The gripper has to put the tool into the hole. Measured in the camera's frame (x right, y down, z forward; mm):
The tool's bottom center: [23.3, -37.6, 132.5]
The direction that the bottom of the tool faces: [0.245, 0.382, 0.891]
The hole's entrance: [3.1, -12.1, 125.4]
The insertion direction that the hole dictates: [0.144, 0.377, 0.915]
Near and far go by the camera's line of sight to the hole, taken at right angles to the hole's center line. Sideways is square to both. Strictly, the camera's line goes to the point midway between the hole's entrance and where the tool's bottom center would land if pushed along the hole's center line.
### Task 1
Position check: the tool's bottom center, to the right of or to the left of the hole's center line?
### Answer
right
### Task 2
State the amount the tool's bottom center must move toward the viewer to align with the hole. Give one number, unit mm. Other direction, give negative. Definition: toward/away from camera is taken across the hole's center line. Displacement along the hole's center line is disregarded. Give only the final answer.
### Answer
+25
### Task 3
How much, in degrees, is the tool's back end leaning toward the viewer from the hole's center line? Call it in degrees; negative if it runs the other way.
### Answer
-1
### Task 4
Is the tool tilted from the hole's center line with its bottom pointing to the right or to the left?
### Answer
right
